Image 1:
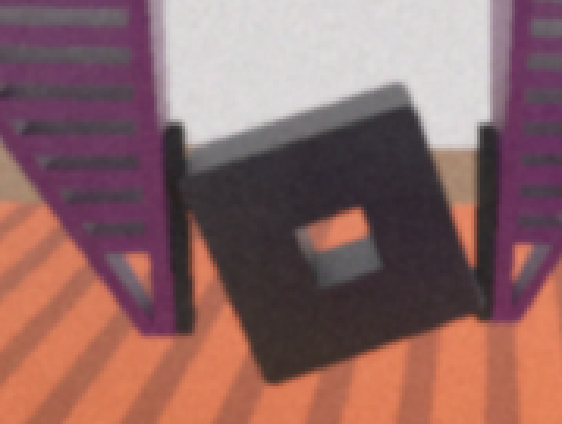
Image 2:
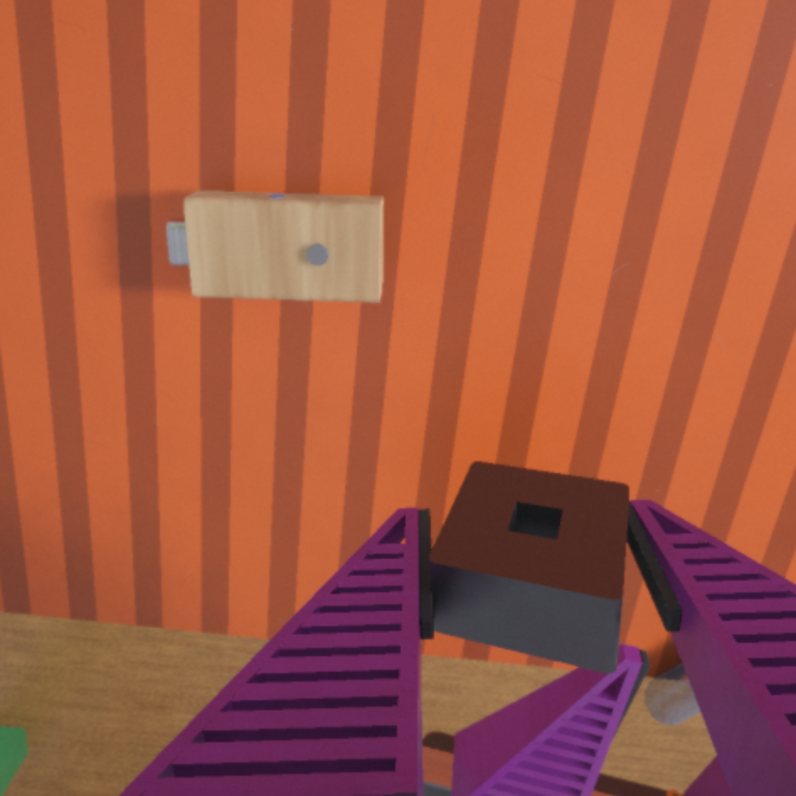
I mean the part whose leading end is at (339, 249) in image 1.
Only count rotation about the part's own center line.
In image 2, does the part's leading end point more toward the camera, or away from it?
Away
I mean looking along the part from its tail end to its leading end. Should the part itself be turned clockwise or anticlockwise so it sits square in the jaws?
Anticlockwise
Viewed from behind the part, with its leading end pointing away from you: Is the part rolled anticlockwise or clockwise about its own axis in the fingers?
Clockwise
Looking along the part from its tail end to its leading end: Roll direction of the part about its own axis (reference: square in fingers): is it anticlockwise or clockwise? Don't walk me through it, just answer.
Clockwise
